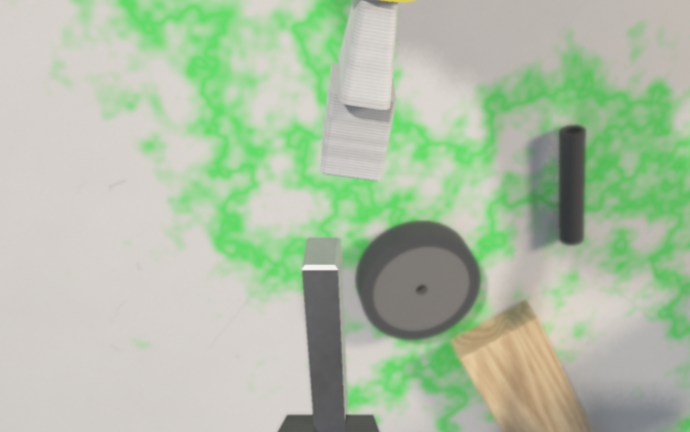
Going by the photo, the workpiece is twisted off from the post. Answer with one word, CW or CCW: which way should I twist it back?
CW
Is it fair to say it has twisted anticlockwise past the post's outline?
Yes
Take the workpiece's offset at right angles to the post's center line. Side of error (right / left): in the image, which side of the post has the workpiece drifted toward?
Right
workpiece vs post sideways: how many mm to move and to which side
4.6 mm, left
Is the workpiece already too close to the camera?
No
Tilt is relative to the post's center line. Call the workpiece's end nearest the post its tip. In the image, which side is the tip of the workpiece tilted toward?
Left
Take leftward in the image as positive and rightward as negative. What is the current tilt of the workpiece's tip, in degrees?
10°
